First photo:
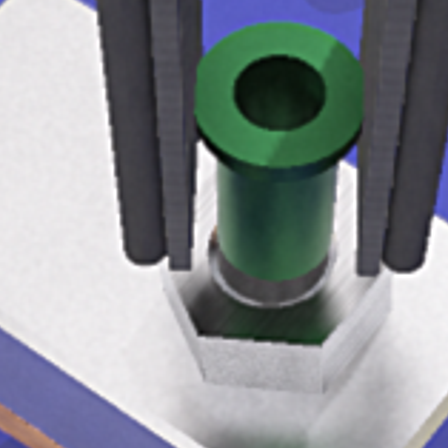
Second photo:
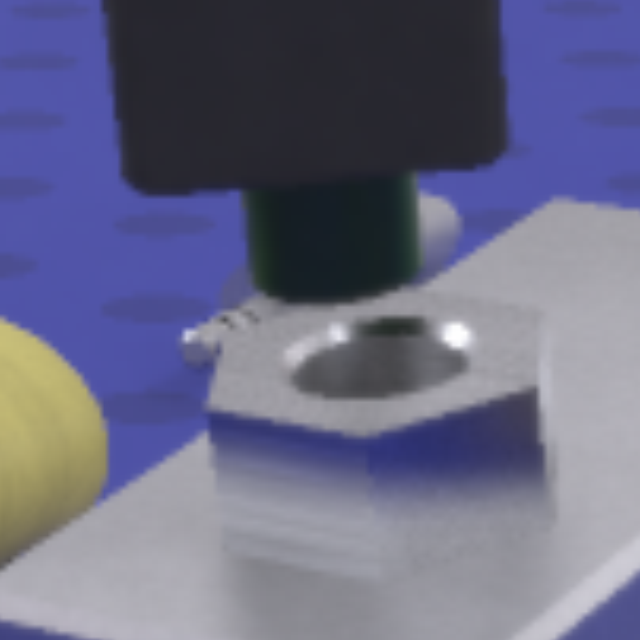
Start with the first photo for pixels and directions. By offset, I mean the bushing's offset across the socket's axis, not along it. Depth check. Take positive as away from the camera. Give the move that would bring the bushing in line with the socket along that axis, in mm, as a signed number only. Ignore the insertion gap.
+1.8
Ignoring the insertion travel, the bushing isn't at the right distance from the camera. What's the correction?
Move it farther from the camera.
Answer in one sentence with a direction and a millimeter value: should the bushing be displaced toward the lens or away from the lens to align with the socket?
It should be displaced 1.8 mm away from the lens.
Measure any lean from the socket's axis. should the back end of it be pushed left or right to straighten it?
left
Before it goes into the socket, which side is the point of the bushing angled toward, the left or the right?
It's angled toward the left.
